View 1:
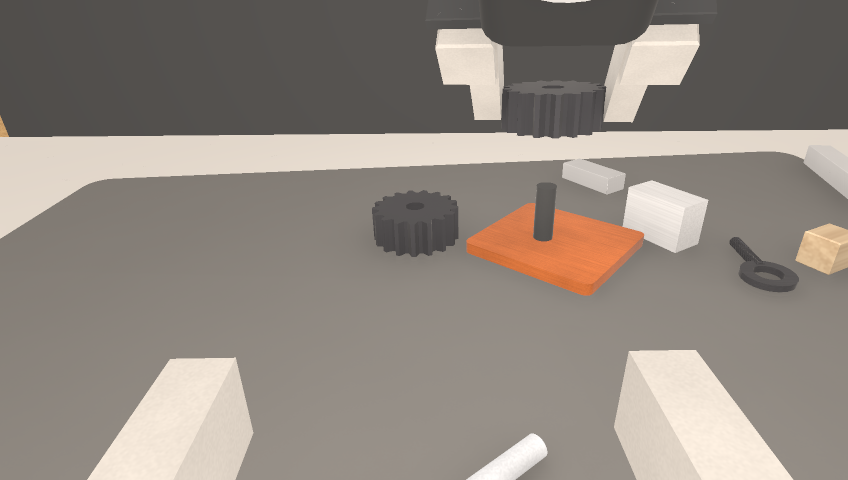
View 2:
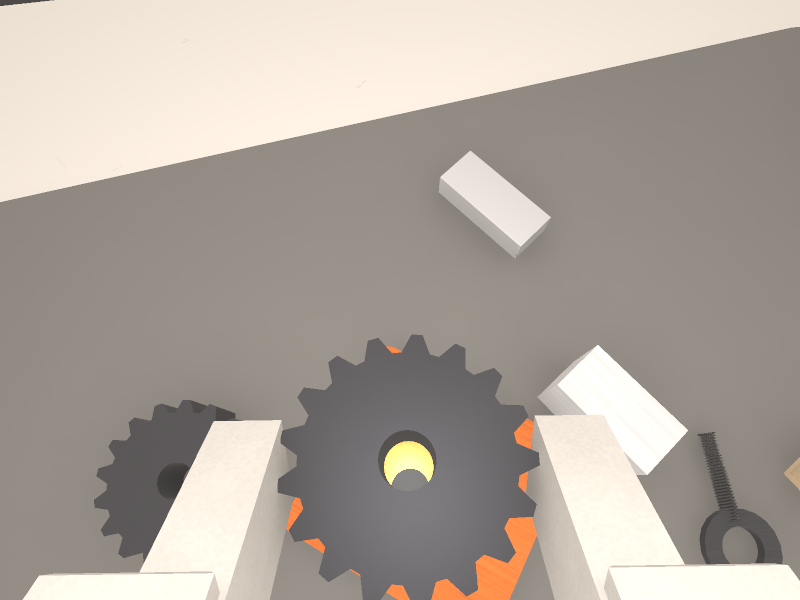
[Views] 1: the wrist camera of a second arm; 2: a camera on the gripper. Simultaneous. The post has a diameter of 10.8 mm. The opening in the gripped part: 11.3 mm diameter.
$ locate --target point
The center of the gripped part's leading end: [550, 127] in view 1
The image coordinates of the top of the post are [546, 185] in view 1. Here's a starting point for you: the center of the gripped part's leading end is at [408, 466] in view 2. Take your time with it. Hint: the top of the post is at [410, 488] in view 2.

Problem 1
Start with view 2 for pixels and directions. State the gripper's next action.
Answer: Tilt the gripped part's rear end 3° down in the image, pivoting on its leading end. Shift the gripped part 5.4 mm down in the image. Then push it straight on.
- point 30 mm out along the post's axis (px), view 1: [551, 130]
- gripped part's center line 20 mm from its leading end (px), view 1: [553, 87]
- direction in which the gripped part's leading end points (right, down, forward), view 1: [0.04, 0.91, 0.41]
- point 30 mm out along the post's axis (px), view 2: [410, 491]
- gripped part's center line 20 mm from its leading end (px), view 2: [407, 460]
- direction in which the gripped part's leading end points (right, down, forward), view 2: [0.03, 0.36, 0.93]
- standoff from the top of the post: 30.3 mm
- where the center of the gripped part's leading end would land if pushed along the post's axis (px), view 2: [408, 468]
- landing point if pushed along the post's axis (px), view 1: [546, 182]
